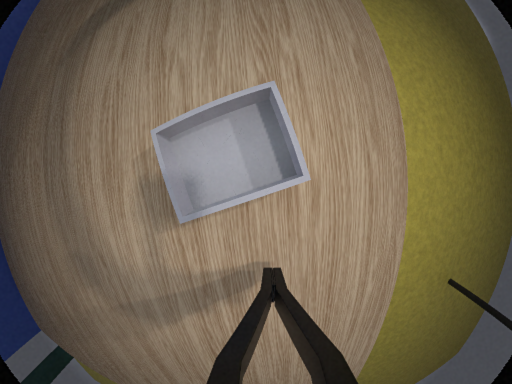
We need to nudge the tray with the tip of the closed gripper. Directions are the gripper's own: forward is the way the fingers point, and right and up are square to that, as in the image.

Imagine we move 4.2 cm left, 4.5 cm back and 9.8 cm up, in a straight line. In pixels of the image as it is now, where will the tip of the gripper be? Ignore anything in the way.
(193, 134)

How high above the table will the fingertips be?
6.1 cm

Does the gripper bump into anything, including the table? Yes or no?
No

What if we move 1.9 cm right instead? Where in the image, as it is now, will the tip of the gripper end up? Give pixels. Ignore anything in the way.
(295, 275)

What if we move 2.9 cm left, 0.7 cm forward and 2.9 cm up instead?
(235, 237)
